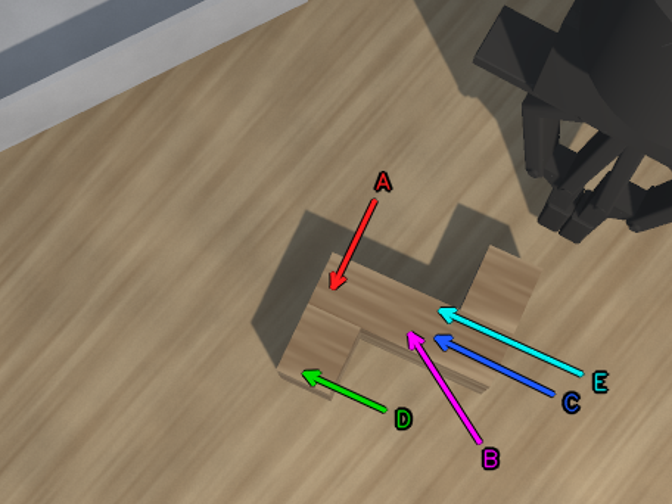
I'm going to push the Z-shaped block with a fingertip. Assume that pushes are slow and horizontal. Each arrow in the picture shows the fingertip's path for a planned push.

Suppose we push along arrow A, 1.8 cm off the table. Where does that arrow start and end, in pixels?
From [374, 201] to [333, 287]

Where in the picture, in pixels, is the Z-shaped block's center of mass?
[408, 325]

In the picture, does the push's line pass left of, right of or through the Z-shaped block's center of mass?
Left of it

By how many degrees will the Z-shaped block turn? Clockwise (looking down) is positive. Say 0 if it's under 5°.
-18
